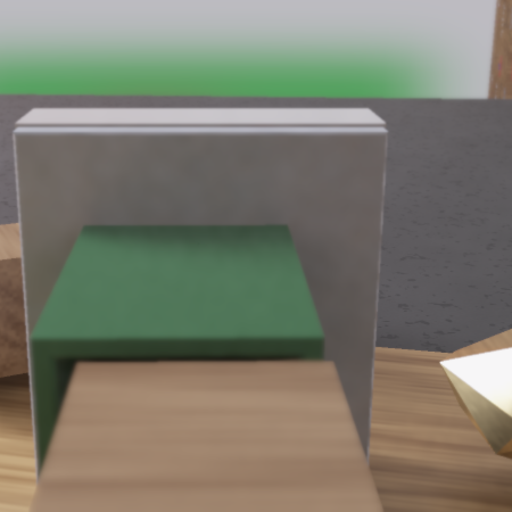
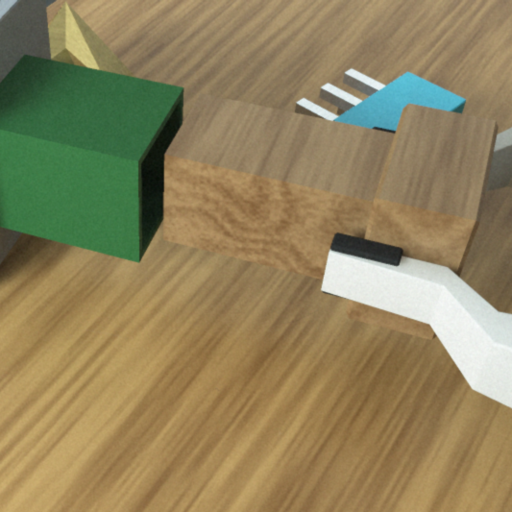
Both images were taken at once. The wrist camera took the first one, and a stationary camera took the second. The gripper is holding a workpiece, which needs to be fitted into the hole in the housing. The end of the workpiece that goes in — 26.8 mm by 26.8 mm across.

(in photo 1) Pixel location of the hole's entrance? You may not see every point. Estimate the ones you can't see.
[179, 467]
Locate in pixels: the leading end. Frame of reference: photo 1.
[205, 474]
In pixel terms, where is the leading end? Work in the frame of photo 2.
[181, 167]
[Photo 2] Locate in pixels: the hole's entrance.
[161, 176]
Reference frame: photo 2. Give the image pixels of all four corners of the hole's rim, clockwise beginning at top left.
[180, 101], [177, 186], [142, 249], [142, 164]
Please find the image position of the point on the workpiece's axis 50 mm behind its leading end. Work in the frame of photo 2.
[377, 212]
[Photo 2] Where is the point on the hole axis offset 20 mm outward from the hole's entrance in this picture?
[236, 193]
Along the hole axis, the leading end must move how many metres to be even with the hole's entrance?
0.0044 m
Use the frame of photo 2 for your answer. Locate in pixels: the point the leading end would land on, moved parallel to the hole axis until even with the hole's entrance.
[165, 163]
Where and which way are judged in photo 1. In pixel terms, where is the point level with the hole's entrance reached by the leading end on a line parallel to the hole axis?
[205, 453]
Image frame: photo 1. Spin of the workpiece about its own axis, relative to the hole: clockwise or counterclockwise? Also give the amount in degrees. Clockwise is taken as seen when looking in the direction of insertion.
0°
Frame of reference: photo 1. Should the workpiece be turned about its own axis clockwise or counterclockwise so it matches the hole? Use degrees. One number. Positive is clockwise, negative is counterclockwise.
0
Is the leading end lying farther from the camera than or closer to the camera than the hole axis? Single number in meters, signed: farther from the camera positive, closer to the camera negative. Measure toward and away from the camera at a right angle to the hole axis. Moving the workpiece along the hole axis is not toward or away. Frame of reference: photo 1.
-0.0019
